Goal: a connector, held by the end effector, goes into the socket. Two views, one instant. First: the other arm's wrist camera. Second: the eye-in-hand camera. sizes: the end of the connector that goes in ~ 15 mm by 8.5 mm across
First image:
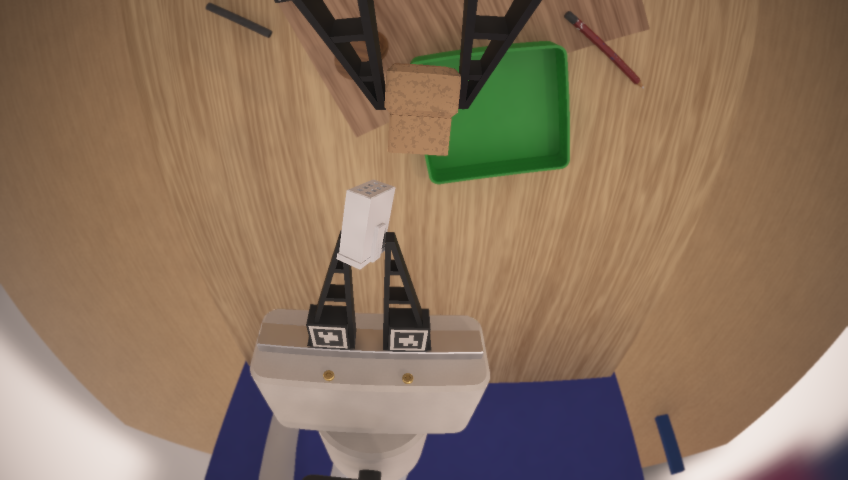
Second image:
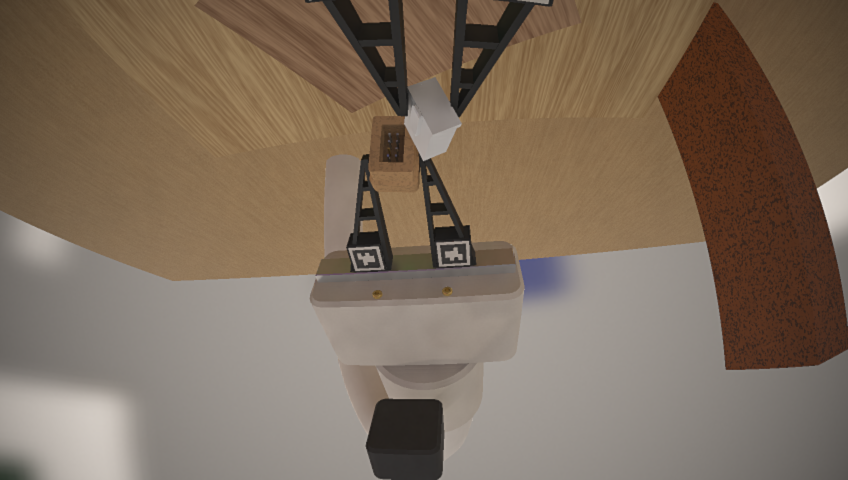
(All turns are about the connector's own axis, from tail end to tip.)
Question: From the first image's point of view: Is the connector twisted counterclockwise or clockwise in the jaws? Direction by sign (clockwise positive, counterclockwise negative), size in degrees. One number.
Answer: +28
